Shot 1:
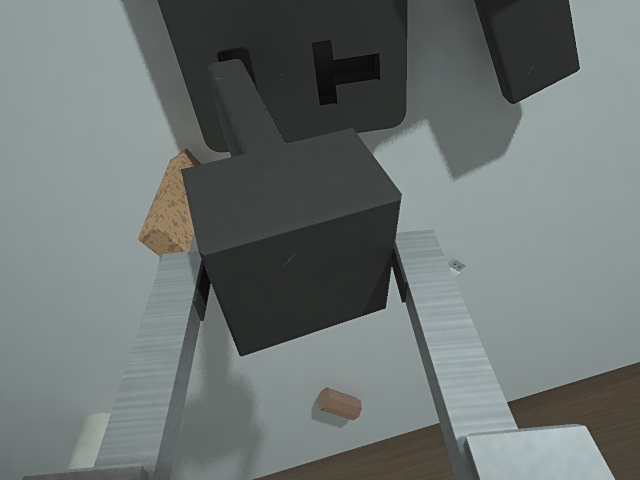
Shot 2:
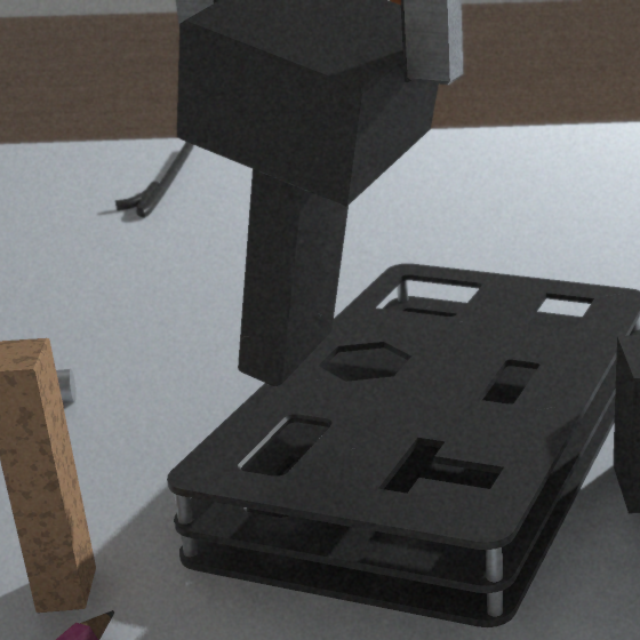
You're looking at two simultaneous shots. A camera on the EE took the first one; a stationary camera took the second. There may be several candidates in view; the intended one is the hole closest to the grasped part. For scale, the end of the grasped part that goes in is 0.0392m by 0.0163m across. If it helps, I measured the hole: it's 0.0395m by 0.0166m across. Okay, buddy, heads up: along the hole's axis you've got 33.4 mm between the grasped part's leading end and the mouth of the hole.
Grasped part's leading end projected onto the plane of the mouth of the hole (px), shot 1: (238, 76)
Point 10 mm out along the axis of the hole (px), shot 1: (239, 95)
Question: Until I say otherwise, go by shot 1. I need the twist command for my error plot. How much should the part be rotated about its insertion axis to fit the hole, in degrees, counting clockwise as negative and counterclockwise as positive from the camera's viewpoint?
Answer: 3°
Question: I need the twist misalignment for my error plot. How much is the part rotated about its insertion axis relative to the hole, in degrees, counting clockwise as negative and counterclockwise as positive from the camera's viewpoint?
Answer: -3°
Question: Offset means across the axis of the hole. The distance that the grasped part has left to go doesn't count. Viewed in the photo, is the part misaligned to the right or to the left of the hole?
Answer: Left
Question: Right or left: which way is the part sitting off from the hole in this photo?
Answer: left
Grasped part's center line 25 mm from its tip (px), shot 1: (243, 127)
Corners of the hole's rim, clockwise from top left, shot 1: (215, 53), (247, 48), (263, 119), (235, 123)
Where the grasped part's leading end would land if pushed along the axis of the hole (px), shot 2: (295, 435)
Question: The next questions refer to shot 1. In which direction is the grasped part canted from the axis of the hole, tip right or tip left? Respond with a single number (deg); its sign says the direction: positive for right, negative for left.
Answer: -17
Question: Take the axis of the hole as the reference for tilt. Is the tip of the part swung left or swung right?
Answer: It's swung left.
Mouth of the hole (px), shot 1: (240, 88)
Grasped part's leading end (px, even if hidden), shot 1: (232, 100)
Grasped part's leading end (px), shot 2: (286, 349)
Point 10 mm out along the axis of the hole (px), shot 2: (283, 418)
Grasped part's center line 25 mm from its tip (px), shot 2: (292, 290)
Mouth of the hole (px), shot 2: (286, 443)
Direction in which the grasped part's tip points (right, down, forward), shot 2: [-0.19, 0.73, 0.65]
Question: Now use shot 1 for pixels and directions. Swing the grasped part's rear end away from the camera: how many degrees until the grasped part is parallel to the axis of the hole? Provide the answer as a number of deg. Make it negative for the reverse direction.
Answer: -1
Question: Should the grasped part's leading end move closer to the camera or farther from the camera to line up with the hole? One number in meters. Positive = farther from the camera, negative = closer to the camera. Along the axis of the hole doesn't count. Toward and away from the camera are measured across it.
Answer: 0.0058
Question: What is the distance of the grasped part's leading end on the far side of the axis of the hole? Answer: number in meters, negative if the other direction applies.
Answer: -0.0058
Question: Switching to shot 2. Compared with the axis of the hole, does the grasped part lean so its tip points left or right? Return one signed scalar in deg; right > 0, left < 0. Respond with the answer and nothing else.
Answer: -9
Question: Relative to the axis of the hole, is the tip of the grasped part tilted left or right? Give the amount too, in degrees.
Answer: 9° left
